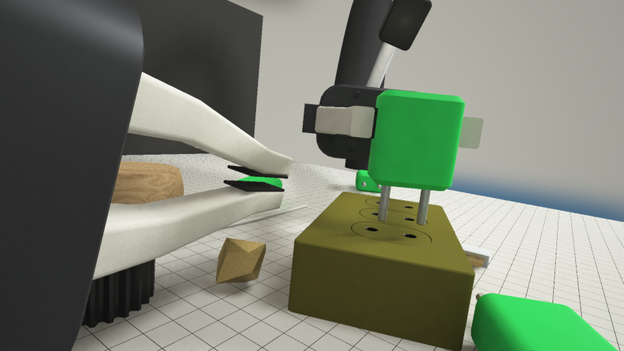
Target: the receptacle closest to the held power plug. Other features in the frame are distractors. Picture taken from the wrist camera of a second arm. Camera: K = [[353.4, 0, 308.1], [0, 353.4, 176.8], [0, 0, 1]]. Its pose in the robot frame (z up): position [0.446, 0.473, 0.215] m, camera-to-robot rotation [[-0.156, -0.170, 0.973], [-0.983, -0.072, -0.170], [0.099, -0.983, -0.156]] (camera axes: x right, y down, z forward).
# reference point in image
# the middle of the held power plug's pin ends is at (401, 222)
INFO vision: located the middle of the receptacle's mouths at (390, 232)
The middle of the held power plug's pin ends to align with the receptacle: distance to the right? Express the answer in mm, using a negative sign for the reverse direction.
-4.3
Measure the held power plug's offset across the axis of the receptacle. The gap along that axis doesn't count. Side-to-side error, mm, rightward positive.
4.3 mm
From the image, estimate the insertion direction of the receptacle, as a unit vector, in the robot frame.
[0.00, 0.00, -1.00]
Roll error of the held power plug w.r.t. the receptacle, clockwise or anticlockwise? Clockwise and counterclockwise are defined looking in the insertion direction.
Anticlockwise
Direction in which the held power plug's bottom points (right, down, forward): [-0.10, 0.98, 0.17]
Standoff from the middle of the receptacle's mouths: 6.9 mm
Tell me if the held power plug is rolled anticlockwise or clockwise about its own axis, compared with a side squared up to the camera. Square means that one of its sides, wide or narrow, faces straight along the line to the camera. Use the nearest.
Anticlockwise
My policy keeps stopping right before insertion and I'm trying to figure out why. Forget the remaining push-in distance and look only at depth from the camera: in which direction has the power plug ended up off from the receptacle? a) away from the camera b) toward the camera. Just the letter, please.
b
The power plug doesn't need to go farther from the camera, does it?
Yes, it does.
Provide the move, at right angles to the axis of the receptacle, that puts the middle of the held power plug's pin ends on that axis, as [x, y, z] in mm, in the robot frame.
[4.7, 2.6, 0.0]
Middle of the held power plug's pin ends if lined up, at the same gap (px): (392, 219)
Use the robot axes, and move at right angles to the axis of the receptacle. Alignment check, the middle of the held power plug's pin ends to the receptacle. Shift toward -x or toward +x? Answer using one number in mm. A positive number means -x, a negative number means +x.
-4.7
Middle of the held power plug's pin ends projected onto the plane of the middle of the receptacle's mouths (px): (399, 235)
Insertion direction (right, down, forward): [-0.10, 0.98, 0.16]
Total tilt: 1°
